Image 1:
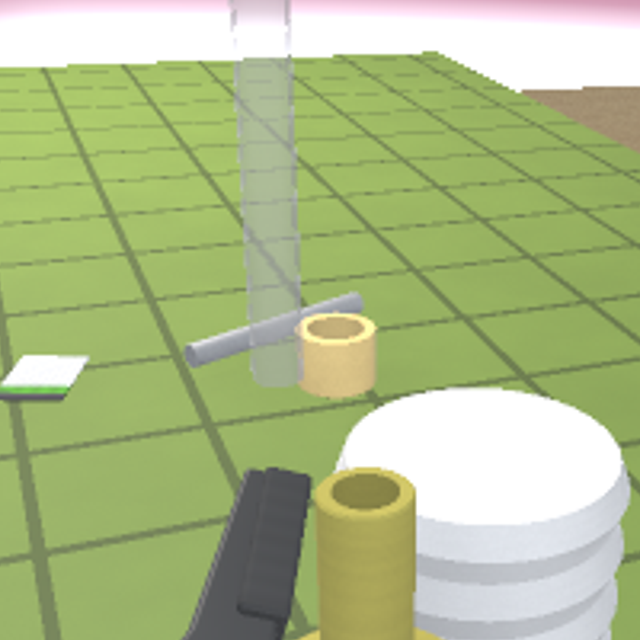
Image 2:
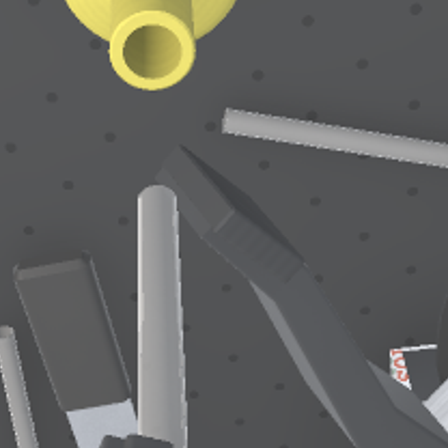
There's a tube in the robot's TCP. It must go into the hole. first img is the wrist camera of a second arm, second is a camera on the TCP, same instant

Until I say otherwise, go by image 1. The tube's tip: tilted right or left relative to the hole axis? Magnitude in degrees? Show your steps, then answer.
Tip at (278, 376)
30 mm back along its center line: (265, 128)
If it were straight, that would be at (265, 128)
The difference has a component of 0.2 px right
At about 9.36 px/mm, that's 0.2 / 9.36 = 0.0 mm
Its tail end leans asin(0.0 / 30) = 0° that way
Answer: 0 degrees

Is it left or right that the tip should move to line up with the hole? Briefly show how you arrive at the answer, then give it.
Tip at (278, 376), hole at (365, 491)
Gap along the axis ≈ 22.6 mm
Pushed straight in, it lands at (286, 532)
Its miss has a component of 80.9 px left
Scale that way ≈ 7.49 px/mm
Offset = 80.9 / 7.49 = 10.8 mm
Answer: Right

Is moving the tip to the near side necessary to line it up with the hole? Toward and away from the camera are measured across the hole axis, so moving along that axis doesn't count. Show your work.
Image 1: tip at (278, 376), hole at (365, 491)
Image 2: tip at (157, 201), hole at (152, 52)
Let g be the gap along the axis, d the offset away from image 1's camera, and s the offset to the right in image 1
s ≈ -10.8 mm
In image 1 it looks 14.0 mm out along the axis: 0.85 g + 0.52 d + 0.02 s = 14.0
In image 2 it looks 22.9 mm out along the axis: 0.44 g - 0.58 d - 0.69 s = 22.9
Solving: g = 22.6 mm, d = -9.5 mm
Answer: No
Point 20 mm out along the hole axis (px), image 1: (364, 361)
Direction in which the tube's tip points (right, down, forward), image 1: [-0.04, 0.88, 0.48]
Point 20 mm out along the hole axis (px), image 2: (153, 111)
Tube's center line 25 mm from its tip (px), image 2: (159, 297)
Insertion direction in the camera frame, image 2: [-0.02, -0.63, 0.77]
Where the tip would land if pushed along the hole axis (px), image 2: (155, 129)

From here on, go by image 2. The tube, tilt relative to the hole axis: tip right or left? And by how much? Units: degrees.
0 degrees
